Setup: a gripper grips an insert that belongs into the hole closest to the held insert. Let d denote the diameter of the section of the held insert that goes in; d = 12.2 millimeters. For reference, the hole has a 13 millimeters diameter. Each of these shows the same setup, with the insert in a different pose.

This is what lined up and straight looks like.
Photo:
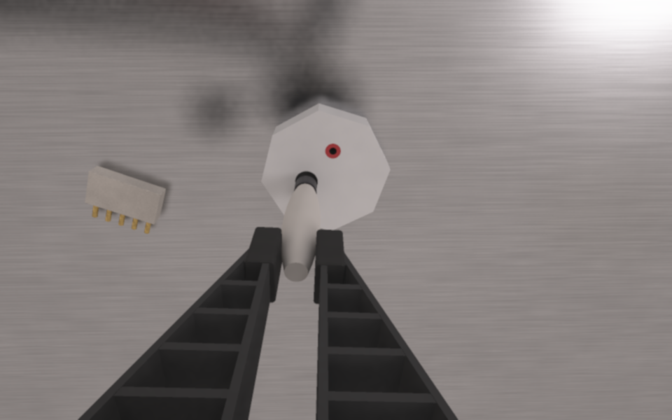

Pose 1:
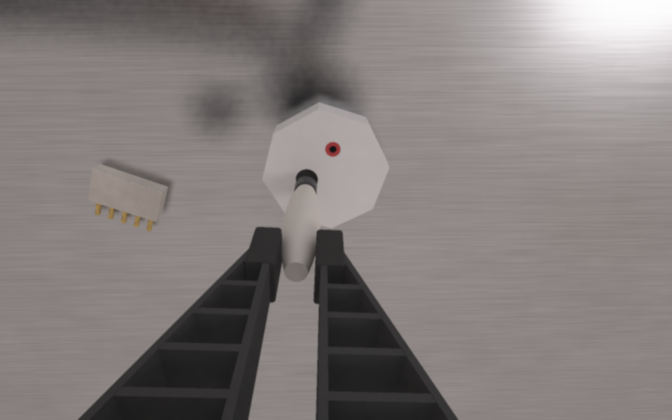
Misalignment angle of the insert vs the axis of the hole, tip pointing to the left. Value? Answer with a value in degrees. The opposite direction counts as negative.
0.0
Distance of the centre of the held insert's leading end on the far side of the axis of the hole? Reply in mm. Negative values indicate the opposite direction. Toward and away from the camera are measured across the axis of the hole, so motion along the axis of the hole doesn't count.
+0.2
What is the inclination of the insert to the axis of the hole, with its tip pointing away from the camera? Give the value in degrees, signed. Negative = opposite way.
+0.3
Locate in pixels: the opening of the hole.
(306, 179)
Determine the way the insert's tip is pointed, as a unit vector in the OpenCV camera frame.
[-0.02, -0.46, 0.89]
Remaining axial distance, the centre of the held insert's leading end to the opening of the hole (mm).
8.5 mm
